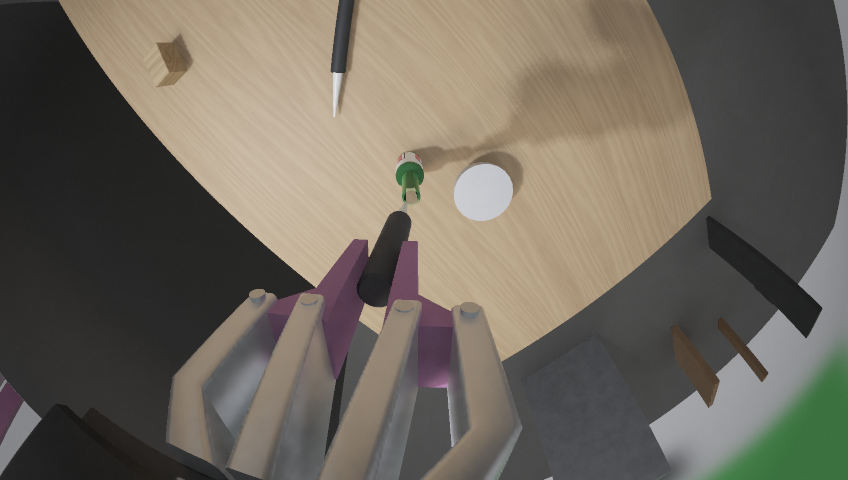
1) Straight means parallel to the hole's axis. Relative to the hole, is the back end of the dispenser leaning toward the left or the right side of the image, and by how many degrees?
Toward the left side, 5 degrees
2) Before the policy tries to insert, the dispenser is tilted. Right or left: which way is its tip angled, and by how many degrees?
Right, 5 degrees
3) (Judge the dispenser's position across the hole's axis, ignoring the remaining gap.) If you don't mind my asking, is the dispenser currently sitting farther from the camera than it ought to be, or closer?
farther
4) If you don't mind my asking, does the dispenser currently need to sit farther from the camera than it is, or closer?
closer
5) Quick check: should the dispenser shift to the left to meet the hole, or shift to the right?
It should shift to the right.
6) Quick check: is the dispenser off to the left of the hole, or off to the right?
It's off to the left.
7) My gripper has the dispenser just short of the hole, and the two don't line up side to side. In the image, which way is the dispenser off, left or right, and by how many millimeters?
Left, 3.7 mm
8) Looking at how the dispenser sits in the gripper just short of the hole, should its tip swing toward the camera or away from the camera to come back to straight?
Its tip should swing 7° toward the camera.
